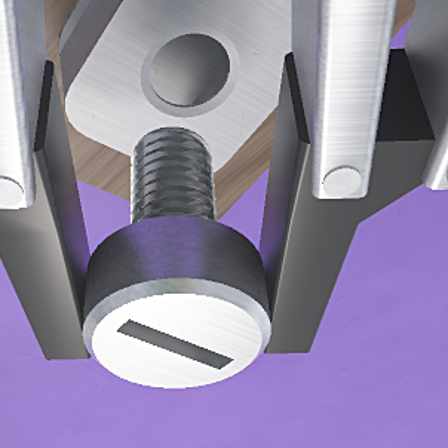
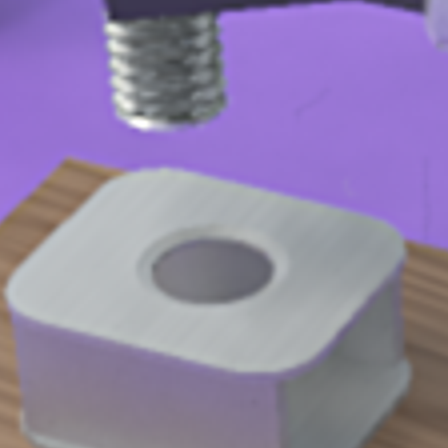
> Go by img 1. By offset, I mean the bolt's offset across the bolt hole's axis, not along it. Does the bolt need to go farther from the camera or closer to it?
Closer to the camera, by 1.6 mm.
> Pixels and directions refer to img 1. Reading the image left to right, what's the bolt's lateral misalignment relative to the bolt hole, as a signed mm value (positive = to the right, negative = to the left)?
-7.7 mm
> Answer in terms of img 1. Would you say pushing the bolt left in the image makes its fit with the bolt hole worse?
Yes
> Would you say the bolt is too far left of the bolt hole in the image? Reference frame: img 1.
Yes
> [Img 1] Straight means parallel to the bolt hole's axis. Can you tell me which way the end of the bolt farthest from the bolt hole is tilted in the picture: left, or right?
Left
